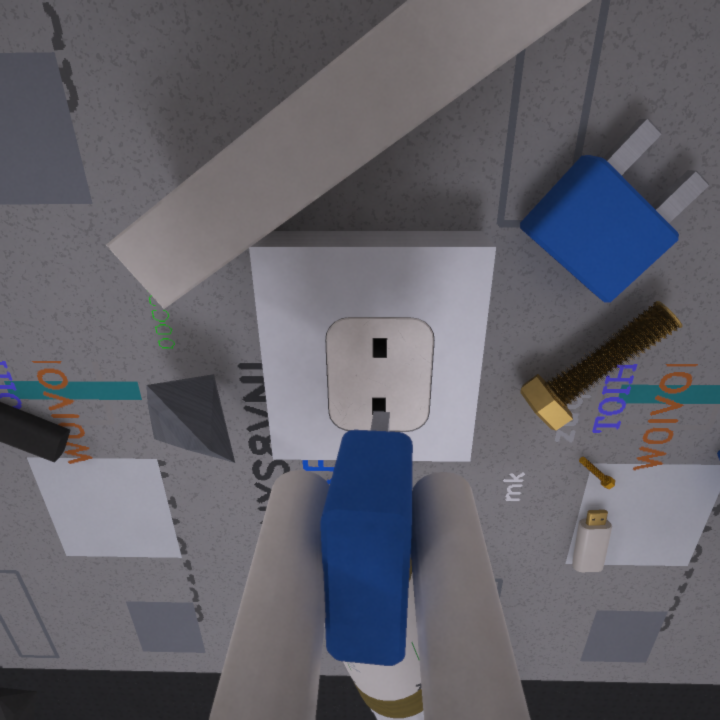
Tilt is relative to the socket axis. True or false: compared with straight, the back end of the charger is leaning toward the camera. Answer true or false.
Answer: true

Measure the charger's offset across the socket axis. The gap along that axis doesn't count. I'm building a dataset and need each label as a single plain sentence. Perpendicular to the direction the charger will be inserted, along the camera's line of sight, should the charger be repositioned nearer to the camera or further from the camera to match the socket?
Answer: It should be repositioned nearer to the camera.

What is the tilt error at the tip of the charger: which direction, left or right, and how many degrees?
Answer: Right, 4°
